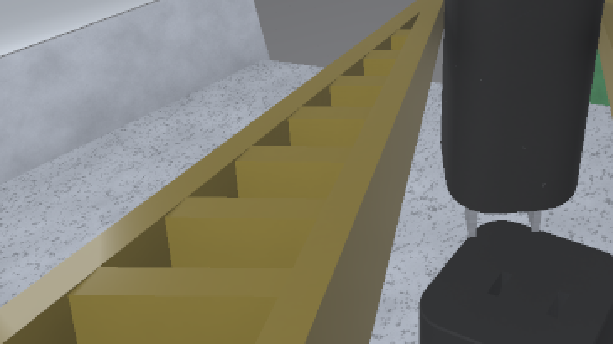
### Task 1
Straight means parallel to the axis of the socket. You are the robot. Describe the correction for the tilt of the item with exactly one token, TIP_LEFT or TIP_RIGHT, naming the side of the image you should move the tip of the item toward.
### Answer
TIP_RIGHT
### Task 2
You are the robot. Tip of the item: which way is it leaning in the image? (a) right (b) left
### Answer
b
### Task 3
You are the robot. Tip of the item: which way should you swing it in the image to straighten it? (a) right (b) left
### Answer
a
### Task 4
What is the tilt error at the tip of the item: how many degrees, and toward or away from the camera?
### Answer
7.4° away from the camera
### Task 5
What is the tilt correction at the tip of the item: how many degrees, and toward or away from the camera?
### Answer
7.4° toward the camera
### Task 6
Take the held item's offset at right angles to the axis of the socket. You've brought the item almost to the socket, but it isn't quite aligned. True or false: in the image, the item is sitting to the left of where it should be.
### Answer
True
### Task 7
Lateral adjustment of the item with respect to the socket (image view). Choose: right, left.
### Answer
Right
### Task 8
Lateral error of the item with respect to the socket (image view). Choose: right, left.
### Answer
Left
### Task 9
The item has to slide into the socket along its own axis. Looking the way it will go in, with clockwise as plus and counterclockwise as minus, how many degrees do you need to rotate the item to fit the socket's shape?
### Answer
+35.3°
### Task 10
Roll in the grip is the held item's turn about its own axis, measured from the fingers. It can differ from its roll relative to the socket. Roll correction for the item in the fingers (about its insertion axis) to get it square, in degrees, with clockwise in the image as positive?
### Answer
10.5°
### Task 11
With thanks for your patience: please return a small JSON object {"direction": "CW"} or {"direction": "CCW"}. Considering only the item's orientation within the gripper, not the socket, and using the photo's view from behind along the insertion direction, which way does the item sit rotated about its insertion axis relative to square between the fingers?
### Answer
{"direction": "CCW"}
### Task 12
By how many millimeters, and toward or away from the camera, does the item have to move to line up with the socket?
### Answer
5.9 mm toward the camera.
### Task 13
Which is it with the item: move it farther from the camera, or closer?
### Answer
Move it closer to the camera, 5.9 mm.
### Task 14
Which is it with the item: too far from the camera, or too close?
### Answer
Too far from the camera, 5.9 mm.
